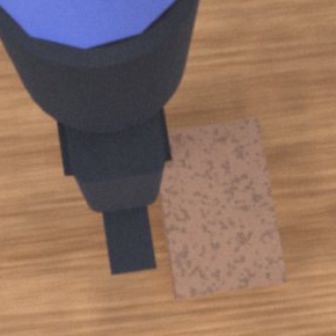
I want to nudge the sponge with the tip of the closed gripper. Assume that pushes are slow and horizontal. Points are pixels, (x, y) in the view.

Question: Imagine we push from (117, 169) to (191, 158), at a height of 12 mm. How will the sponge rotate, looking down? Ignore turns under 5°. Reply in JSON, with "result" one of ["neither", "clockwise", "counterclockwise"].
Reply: {"result": "clockwise"}
